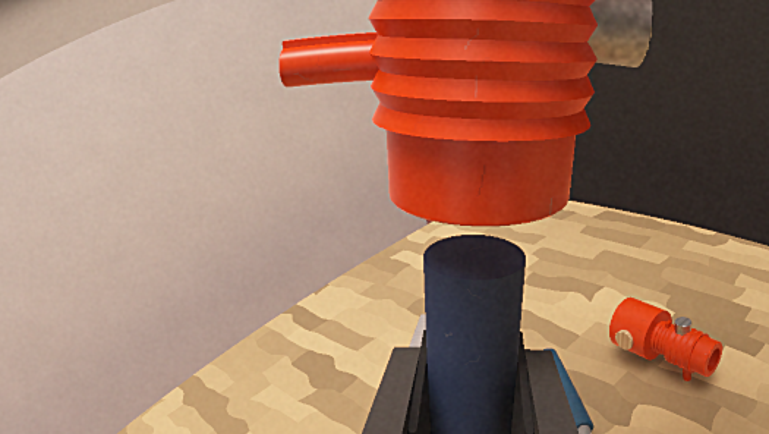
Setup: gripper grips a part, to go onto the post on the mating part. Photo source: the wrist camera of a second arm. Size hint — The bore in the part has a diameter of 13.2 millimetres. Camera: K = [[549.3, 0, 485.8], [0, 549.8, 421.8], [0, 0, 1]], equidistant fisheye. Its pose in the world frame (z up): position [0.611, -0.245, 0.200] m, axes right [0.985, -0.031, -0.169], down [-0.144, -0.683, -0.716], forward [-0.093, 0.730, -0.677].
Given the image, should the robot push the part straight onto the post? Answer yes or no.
Yes. It's lined up and straight, so slide it straight on.
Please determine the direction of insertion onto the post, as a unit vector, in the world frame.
[-0.20, 0.02, -0.98]
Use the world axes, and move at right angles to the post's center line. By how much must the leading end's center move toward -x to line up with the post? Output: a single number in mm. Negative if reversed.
0.3
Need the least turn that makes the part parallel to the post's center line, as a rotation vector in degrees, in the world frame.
[0, 0, 0]
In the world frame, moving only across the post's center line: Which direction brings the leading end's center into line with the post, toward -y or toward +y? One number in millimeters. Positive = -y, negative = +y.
0.3
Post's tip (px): x=474, y=255
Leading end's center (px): x=479, y=192
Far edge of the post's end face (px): x=475, y=234
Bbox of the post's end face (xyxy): [423, 234, 526, 280]
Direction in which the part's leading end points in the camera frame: [-0.03, 0.72, 0.70]
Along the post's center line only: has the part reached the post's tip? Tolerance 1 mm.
No
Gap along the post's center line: 7.9 mm
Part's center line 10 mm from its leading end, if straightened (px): x=481, y=106
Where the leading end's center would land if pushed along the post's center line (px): x=477, y=254
